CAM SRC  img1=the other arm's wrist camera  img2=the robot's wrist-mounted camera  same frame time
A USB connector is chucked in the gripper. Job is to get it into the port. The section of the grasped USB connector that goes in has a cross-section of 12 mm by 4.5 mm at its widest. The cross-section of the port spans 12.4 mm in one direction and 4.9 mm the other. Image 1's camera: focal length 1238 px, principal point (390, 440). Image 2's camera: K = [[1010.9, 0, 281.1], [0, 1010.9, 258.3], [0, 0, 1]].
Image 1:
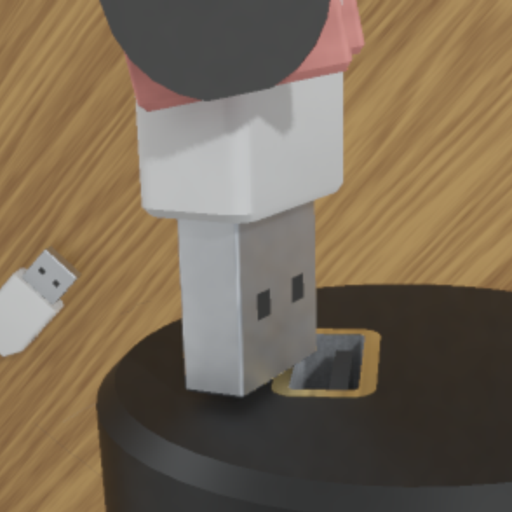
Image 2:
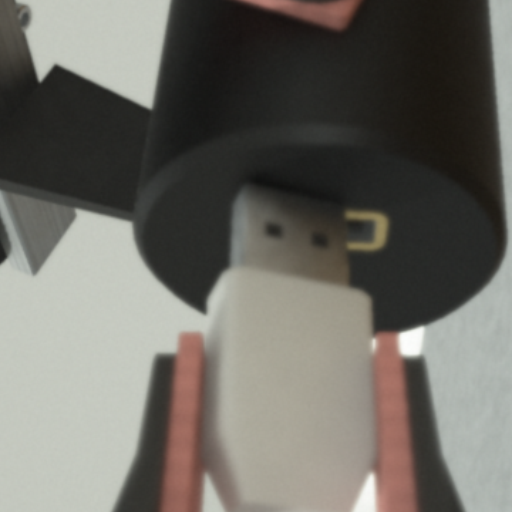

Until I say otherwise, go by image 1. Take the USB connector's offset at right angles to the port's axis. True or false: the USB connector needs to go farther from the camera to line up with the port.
True
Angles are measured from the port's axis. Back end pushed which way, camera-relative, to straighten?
Toward the camera.
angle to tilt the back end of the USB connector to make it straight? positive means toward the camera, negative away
+3°
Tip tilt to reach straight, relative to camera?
3° away from the camera.
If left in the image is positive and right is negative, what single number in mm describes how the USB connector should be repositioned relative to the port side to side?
-5 mm
